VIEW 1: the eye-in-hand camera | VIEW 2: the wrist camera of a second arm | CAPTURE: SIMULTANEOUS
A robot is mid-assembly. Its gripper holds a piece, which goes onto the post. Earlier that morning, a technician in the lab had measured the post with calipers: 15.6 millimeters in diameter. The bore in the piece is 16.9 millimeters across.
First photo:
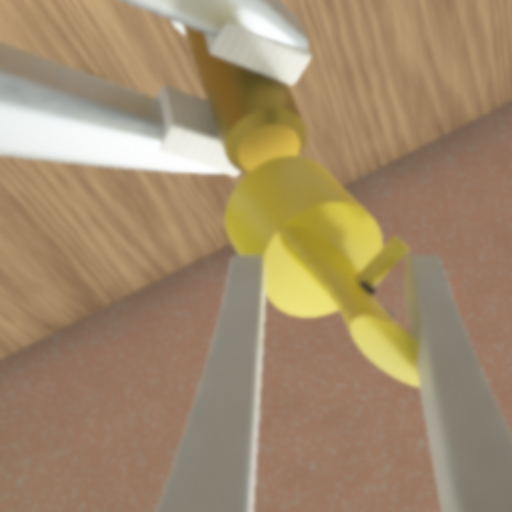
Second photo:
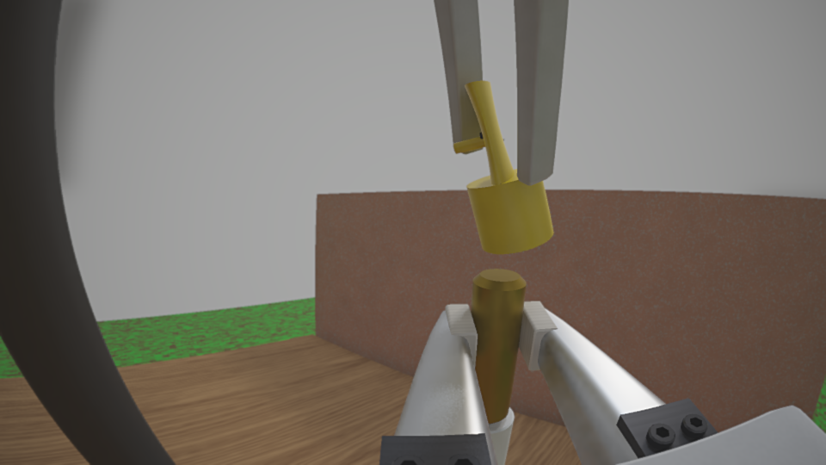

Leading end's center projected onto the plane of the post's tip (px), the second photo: (515, 271)
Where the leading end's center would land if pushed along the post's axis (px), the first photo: (268, 175)
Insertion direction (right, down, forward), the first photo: [-0.26, -0.73, 0.63]
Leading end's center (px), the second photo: (517, 239)
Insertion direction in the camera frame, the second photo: [-0.01, 0.98, 0.21]
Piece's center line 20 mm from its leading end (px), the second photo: (502, 173)
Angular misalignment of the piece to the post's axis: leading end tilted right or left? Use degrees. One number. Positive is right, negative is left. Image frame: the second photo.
+16
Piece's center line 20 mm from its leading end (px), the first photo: (326, 265)
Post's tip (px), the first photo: (269, 150)
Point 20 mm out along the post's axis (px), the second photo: (504, 205)
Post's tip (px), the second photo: (500, 274)
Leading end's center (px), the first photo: (281, 210)
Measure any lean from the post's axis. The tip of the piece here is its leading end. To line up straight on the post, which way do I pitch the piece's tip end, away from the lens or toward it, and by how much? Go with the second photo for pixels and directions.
Toward the lens, 6°
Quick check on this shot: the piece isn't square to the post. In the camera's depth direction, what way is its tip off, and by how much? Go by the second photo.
Away from the camera, 6°
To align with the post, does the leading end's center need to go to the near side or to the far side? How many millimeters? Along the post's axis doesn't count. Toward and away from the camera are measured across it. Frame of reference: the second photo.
4.3 mm to the near side
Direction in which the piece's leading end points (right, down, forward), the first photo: [-0.37, -0.50, 0.78]
